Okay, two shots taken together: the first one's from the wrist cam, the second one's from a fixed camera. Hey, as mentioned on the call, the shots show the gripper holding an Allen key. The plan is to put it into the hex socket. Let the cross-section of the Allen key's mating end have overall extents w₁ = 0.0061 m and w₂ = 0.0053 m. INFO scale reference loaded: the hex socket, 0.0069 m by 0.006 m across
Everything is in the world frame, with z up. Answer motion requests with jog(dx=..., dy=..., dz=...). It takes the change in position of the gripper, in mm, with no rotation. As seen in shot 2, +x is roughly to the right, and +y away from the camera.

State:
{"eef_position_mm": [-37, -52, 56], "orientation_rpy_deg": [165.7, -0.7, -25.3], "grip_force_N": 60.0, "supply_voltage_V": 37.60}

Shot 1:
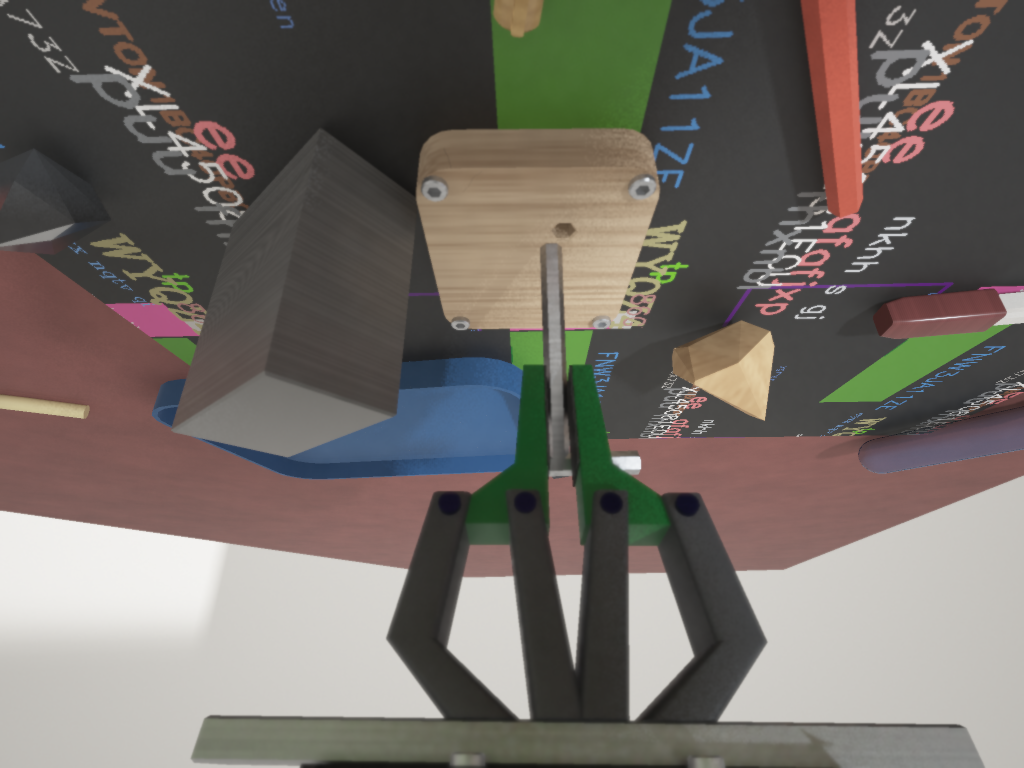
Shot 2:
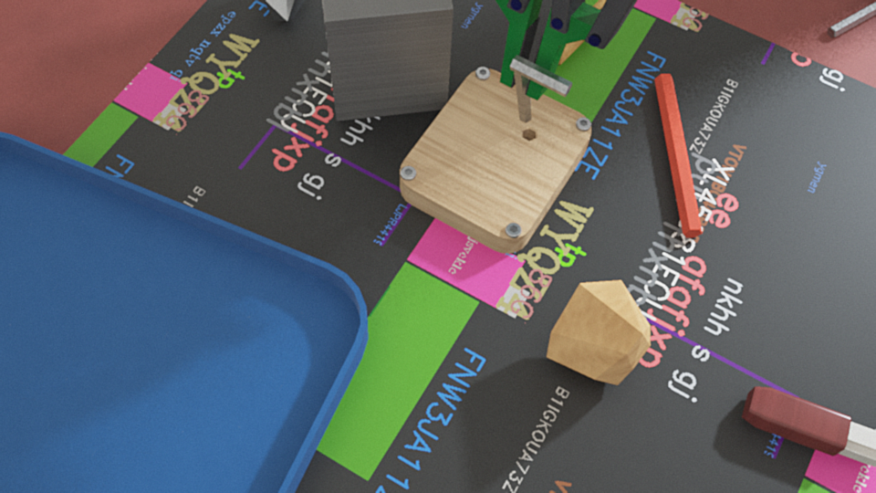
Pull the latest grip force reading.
60.0 N
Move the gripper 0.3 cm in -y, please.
jog(dx=0, dy=-3, dz=0)
